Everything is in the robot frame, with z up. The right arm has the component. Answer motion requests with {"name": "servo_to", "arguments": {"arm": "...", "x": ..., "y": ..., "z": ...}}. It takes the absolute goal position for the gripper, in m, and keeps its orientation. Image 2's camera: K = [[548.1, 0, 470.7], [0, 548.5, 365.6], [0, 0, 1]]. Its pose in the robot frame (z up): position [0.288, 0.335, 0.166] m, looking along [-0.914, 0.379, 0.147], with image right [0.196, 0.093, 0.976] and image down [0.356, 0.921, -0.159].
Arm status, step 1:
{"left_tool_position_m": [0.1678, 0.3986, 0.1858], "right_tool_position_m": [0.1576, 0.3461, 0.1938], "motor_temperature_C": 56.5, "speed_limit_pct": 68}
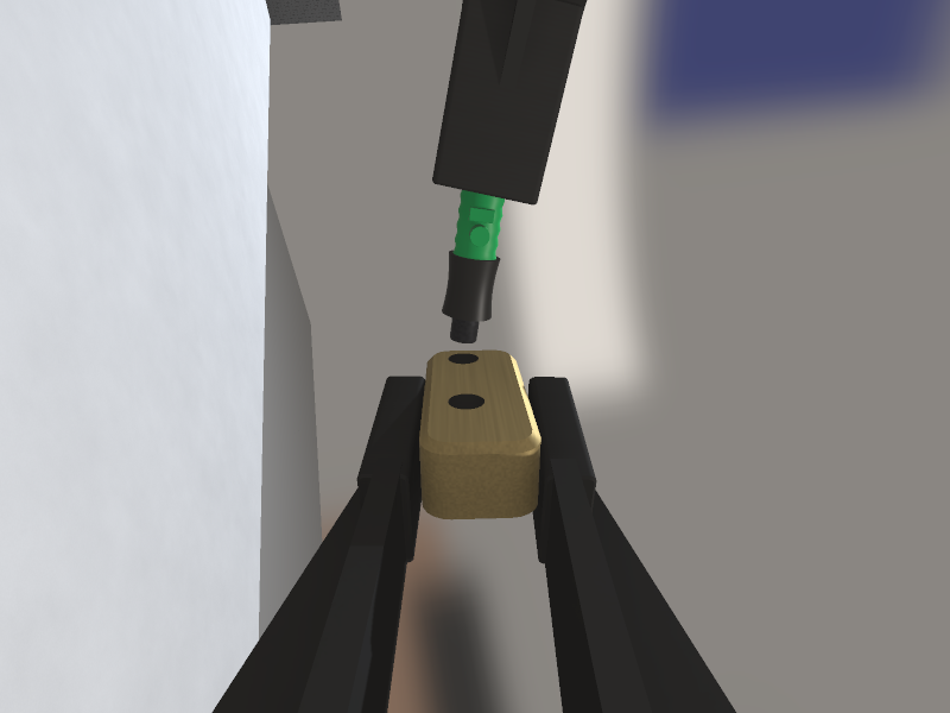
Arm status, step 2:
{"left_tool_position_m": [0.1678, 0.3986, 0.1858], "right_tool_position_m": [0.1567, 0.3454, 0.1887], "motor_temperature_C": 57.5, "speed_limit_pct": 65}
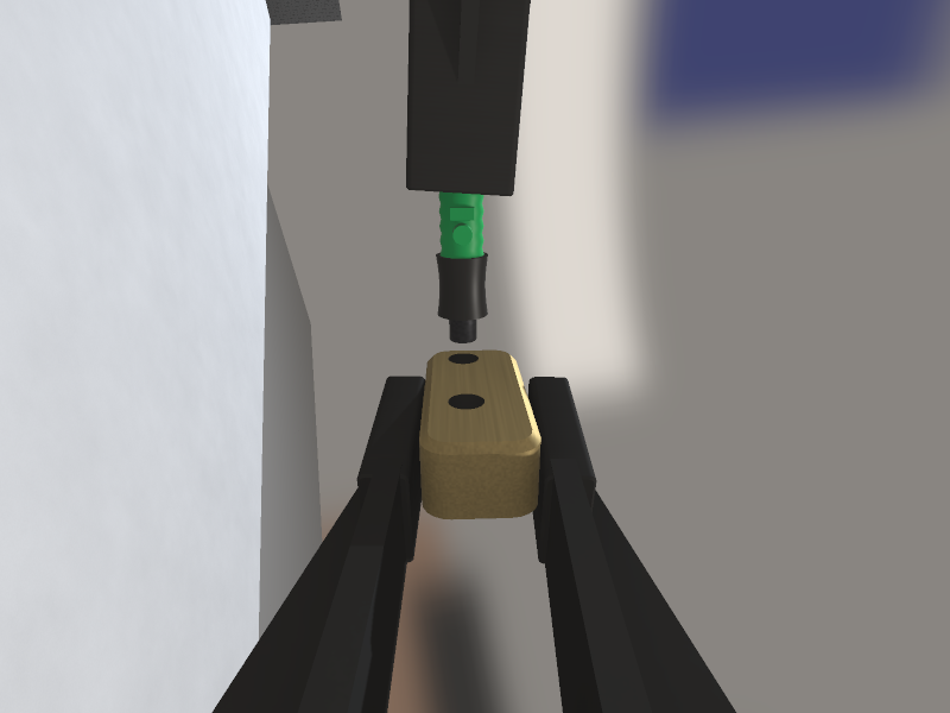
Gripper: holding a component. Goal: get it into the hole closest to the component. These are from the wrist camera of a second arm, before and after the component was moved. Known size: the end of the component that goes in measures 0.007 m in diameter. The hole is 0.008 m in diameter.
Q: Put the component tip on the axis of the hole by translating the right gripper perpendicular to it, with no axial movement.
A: {"name": "servo_to", "arguments": {"arm": "right", "x": 0.1567, "y": 0.3454, "z": 0.1887}}
